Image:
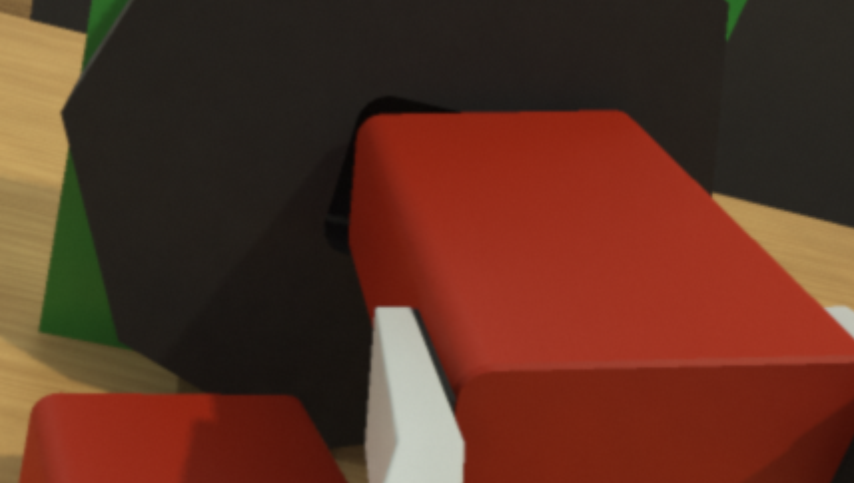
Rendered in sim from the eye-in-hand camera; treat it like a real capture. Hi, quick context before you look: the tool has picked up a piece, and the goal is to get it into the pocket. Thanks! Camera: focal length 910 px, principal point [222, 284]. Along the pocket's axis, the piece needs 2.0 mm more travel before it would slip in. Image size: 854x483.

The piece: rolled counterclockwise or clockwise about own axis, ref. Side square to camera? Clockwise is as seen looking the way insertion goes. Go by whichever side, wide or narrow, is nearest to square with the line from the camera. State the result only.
clockwise

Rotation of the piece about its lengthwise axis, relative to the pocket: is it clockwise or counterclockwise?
counterclockwise

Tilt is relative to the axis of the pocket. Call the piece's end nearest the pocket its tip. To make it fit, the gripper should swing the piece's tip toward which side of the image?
Right

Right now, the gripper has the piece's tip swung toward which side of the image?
Left

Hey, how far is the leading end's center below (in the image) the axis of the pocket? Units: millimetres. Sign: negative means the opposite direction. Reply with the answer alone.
-3.8

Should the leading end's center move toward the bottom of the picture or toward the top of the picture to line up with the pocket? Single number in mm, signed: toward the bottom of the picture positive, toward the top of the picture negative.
3.8

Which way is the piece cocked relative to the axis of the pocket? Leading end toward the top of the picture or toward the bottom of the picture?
up

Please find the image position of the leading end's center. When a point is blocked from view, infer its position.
[485, 185]

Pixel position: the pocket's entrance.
[472, 201]

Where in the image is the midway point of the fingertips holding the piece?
[596, 380]

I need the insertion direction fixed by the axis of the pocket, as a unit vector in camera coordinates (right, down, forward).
[0.00, -0.46, 0.89]

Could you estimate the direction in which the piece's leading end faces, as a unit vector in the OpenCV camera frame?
[-0.03, -0.55, 0.83]

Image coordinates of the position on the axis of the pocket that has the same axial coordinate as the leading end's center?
[475, 206]

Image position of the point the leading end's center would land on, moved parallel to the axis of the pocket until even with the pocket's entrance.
[482, 181]

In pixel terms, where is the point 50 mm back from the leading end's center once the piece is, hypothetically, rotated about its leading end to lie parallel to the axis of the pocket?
[591, 335]
